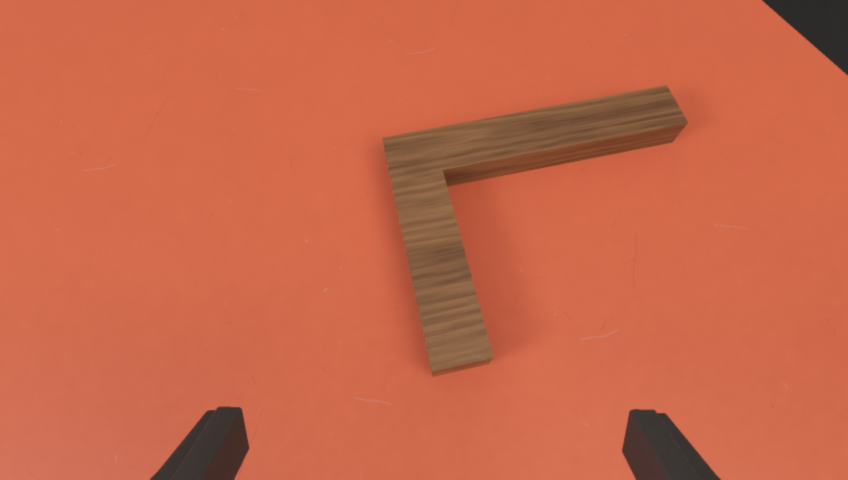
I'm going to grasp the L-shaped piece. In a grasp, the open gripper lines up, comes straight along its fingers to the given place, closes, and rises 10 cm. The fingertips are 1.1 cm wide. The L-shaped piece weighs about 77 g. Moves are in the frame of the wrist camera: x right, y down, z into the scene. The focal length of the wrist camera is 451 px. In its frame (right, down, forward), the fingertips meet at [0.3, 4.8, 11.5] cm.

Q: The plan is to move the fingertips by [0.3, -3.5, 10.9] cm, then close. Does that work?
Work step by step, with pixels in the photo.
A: Open fingertips: [339, 266] and [533, 266]
Their height above the table: 0.7 cm
Way in: clear.
The fingers overlap it by 2.0 cm from their tips.
Width at the pads: 3.2 cm
Once gripped, the pads press on it head-on.
Weight: about 77 g
Center of mass: [499, 184]
The pads can hold that.
Answer: Yes

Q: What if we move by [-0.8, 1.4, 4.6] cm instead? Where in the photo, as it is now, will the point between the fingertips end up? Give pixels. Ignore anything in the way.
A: [409, 413]

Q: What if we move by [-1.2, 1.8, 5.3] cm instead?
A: [398, 418]

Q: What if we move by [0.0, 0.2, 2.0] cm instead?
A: [432, 409]
